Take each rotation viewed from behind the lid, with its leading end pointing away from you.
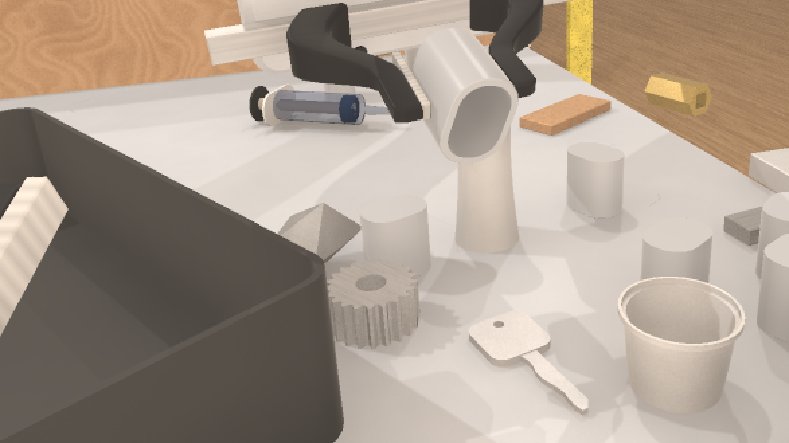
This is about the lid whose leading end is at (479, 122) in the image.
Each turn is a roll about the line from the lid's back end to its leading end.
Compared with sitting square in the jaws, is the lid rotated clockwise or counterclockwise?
Counterclockwise

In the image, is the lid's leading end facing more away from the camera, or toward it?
Toward
